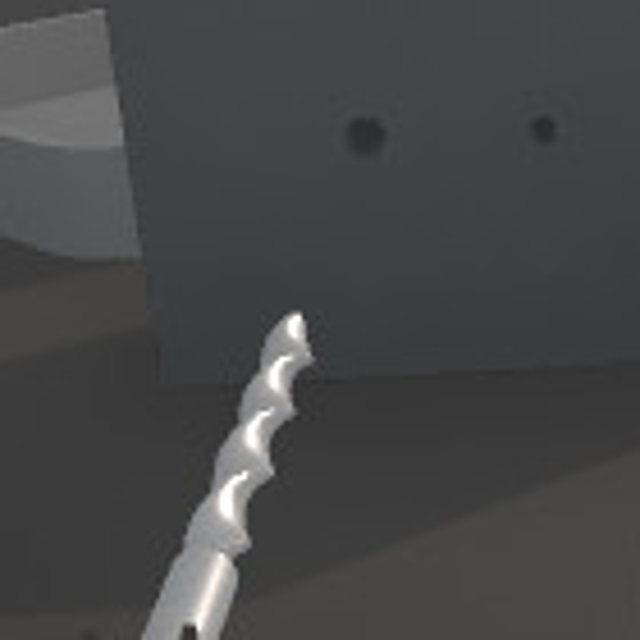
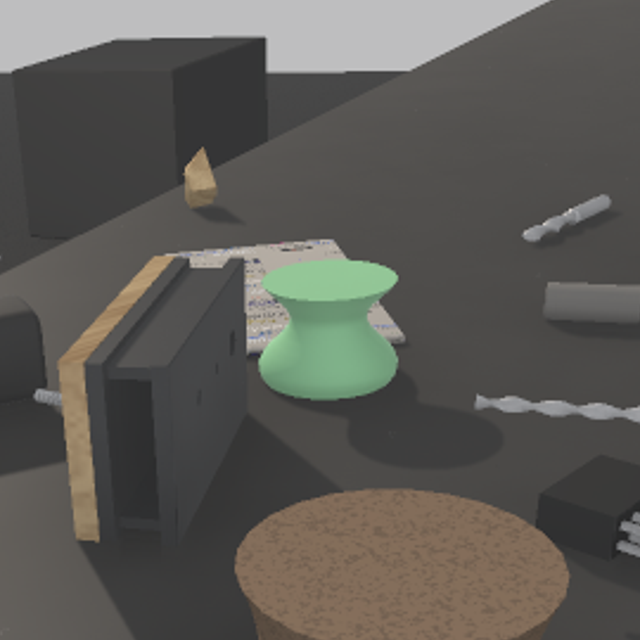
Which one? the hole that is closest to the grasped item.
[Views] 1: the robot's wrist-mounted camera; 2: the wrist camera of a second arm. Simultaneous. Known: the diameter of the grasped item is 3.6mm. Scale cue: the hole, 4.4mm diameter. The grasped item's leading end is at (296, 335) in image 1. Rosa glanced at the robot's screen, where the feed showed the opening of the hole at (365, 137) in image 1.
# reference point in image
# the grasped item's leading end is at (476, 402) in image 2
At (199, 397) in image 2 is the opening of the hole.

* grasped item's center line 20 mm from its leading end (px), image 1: (250, 455)
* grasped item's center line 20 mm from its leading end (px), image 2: (570, 409)
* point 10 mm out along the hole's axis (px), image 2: (239, 399)
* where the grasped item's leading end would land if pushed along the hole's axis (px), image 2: (197, 390)
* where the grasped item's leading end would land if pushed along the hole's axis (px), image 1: (353, 115)

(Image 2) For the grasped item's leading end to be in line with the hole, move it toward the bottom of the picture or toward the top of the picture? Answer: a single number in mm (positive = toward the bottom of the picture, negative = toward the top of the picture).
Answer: +1.9

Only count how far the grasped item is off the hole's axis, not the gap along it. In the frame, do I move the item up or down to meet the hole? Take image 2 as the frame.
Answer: down

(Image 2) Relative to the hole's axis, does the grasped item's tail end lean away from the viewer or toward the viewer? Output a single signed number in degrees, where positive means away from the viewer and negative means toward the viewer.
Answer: -2

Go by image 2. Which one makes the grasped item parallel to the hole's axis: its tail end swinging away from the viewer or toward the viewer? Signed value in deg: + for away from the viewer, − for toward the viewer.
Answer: +2

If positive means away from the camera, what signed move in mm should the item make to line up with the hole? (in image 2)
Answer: +2.0 mm

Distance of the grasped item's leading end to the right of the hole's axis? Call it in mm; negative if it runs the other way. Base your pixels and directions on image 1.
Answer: -1.1

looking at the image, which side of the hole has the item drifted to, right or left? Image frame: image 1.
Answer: left
